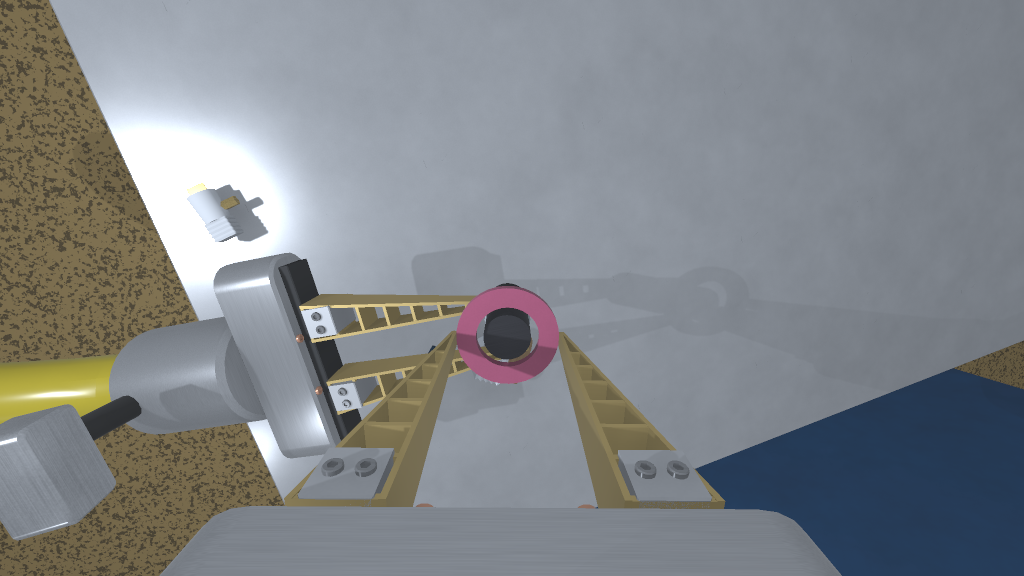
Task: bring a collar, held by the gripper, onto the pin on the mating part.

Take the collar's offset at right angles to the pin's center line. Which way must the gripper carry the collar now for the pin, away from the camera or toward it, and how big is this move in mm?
Away from the camera, 2.4 mm.
